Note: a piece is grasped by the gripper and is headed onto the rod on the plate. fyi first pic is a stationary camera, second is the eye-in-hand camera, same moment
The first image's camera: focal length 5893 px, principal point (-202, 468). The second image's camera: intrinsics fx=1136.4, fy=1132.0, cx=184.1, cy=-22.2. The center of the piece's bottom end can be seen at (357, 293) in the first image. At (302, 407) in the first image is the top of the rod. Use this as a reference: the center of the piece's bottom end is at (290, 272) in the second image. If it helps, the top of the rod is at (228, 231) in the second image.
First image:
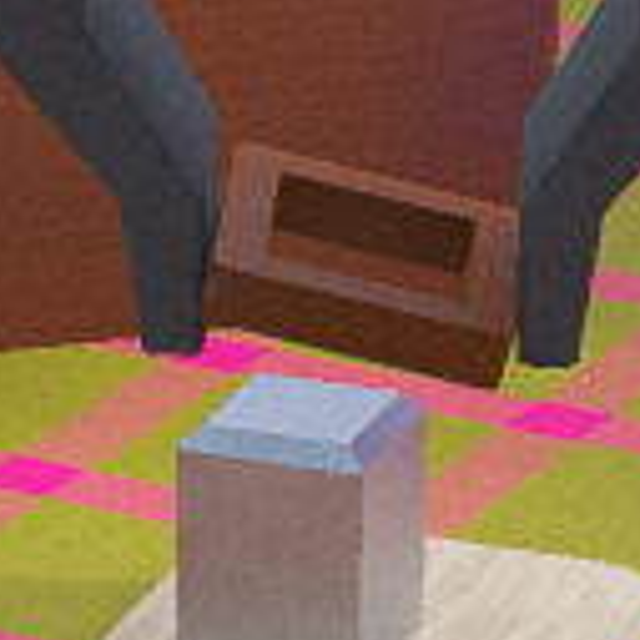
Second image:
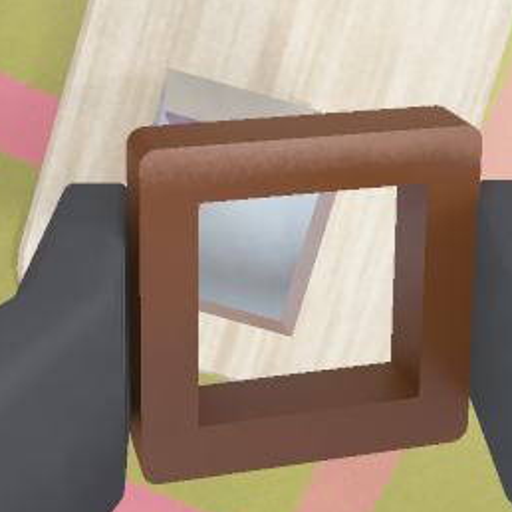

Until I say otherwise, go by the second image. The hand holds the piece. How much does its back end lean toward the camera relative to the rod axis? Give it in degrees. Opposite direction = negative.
-6.7
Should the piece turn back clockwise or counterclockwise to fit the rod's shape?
clockwise
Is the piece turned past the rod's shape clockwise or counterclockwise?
counterclockwise
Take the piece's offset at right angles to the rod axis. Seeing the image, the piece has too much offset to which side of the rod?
The right
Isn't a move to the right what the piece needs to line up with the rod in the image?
No
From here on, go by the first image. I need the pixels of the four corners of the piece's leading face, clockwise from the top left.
(222, 195), (510, 267), (498, 396), (196, 320)
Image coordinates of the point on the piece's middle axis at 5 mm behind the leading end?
(370, 245)
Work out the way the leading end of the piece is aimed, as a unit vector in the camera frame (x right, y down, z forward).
[-0.20, 0.86, 0.47]
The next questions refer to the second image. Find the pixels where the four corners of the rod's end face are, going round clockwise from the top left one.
(177, 140), (322, 181), (279, 321), (136, 281)
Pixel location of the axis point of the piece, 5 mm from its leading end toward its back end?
(309, 299)
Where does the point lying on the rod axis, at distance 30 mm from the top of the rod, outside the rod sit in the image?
(241, 376)
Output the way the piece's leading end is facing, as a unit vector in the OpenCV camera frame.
[-0.23, -0.18, 0.96]
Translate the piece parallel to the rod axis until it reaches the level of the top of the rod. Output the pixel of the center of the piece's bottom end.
(280, 228)
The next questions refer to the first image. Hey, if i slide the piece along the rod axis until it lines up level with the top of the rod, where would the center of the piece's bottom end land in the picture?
(355, 408)
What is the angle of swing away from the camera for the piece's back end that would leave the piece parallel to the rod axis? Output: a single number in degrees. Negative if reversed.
+5.5
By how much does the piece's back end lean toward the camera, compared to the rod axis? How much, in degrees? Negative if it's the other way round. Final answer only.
+5.5
